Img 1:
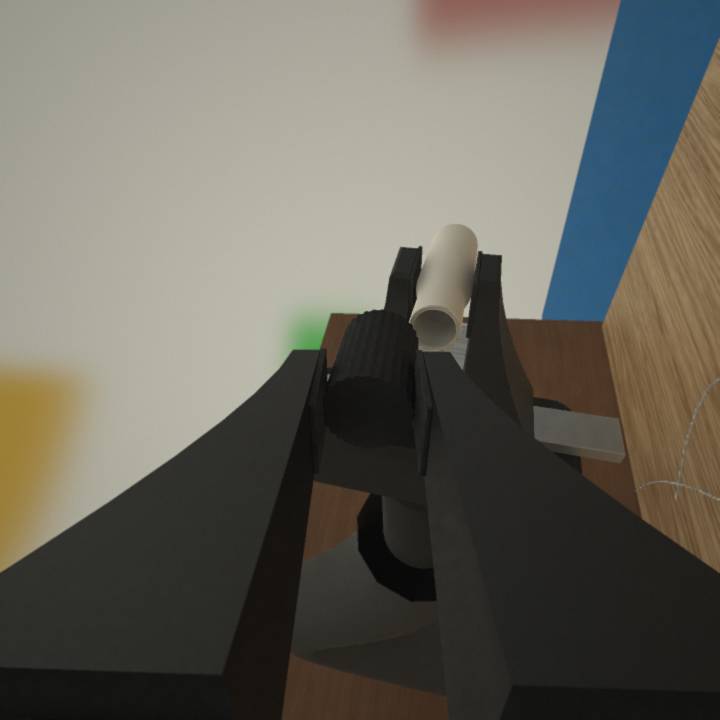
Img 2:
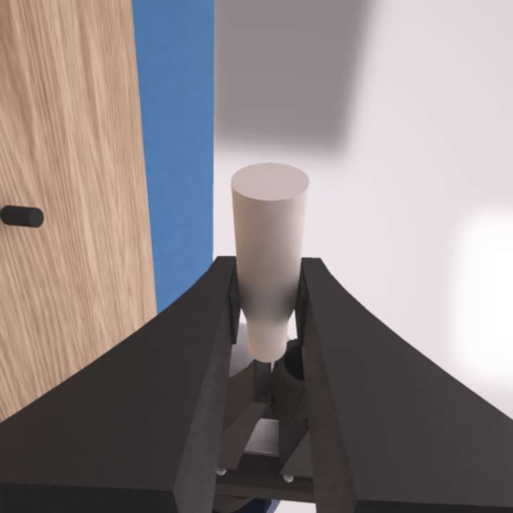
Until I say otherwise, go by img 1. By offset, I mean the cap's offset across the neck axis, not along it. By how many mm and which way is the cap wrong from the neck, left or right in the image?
11.5 mm left

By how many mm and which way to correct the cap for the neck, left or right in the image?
11.5 mm right

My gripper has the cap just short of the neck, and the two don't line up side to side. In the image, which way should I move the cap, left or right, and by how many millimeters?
Right, 11.5 mm

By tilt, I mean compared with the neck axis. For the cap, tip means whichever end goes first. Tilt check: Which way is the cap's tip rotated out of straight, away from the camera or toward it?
The tip is rotated 2° away from the camera.

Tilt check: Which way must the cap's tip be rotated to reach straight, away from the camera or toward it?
The tip must be rotated 2° toward the camera.

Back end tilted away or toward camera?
toward

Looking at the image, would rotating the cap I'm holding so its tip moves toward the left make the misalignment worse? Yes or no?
Yes

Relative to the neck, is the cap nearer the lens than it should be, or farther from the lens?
Farther

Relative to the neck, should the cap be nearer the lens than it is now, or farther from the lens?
Nearer

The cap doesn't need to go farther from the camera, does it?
No, it doesn't.
